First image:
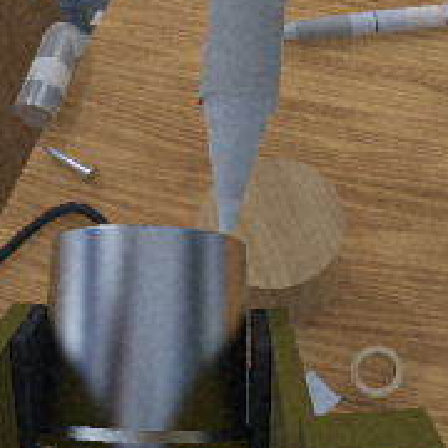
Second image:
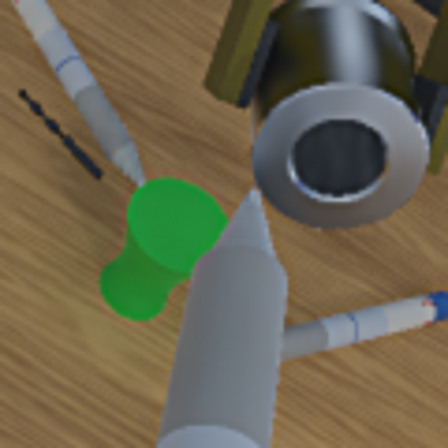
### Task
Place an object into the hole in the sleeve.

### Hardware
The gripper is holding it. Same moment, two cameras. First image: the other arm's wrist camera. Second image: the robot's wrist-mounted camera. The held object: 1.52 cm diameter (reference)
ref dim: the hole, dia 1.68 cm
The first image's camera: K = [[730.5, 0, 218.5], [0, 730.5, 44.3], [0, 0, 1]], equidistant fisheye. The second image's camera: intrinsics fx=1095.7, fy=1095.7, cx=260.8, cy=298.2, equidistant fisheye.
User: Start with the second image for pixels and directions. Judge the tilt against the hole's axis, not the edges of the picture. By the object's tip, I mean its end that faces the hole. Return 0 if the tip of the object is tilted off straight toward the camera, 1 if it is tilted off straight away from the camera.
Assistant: 1
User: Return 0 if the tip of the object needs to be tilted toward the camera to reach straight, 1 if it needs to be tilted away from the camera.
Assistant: 0
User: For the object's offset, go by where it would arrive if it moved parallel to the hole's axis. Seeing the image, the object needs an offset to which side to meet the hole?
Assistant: The right
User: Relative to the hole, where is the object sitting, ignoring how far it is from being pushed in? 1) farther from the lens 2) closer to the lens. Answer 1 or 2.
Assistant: 1
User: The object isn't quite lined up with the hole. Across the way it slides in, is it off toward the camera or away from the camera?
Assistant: away
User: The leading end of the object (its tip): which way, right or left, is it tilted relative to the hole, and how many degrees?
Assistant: Right, 5°
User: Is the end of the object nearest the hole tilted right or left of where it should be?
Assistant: right
